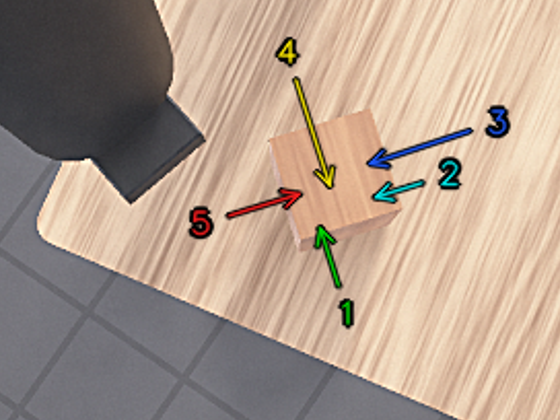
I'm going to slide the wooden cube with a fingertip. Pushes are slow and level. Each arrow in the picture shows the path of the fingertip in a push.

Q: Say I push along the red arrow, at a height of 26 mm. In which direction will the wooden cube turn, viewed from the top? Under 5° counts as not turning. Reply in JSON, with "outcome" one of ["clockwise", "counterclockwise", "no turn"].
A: {"outcome": "no turn"}
